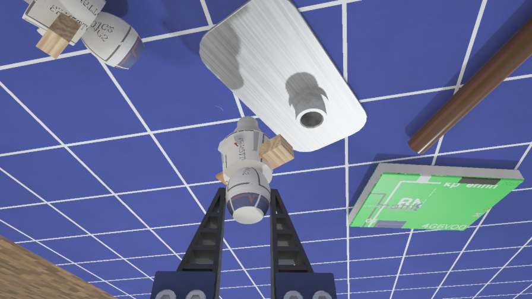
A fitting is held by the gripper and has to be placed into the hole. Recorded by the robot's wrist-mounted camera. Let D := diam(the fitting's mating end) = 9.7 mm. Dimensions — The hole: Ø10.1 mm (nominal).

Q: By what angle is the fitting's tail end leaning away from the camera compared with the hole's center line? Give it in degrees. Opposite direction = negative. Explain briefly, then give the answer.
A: Tip at [247, 123]
50 mm back along its center line: [248, 214]
If it were straight, that would be at [243, 221]
The difference has a component of 6.2 px closer to the camera
At about 1.38 px/mm, that's 6.2 / 1.38 = 4.5 mm
Its tail end leans asin(4.5 / 50) = 5° that way, so its tip points farther from the camera
So: -5
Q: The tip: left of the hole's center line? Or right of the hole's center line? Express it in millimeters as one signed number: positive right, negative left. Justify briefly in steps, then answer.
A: Tip at [247, 123], hole at [311, 120]
Gap along the axis ≈ 1.8 mm
Pushed straight in, it lands at [247, 121]
Its miss has a component of 63.9 px left
Scale that way ≈ 2.14 px/mm
Offset = 63.9 / 2.14 = 29.9 mm
So: -29.9
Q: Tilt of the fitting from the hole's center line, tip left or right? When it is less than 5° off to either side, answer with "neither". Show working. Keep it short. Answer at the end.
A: Tip at [247, 123]
50 mm back along its center line: [248, 214]
If it were straight, that would be at [243, 221]
The difference has a component of 5.8 px right
At about 2.77 px/mm, that's 5.8 / 2.77 = 2.1 mm
Its tail end leans asin(2.1 / 50) = 2° that way, so its tip points left
So: neither
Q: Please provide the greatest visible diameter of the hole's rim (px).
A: 22
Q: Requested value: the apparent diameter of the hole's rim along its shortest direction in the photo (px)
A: 15
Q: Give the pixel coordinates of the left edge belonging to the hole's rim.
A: [300, 120]
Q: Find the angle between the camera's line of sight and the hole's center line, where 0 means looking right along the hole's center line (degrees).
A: 45
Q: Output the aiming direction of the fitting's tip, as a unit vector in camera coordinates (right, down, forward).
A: [-0.04, -0.70, 0.71]
